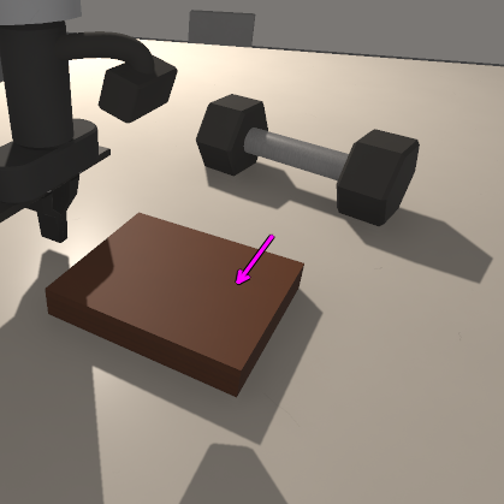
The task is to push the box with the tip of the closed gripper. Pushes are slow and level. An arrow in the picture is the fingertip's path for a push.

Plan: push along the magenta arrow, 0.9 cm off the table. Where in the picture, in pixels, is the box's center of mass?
(178, 288)

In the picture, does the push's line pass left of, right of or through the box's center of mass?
Right of it

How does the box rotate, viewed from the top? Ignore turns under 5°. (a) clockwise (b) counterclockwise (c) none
a
